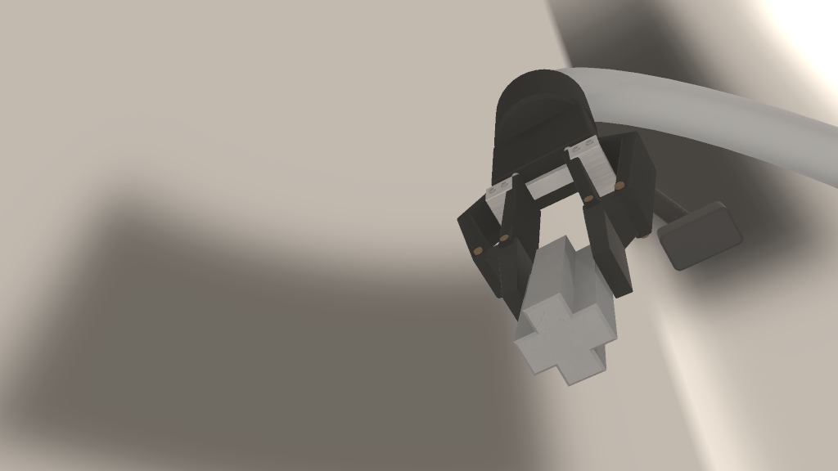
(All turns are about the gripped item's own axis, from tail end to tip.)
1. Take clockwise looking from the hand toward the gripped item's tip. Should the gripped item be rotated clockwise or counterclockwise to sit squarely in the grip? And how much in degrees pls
3° counterclockwise
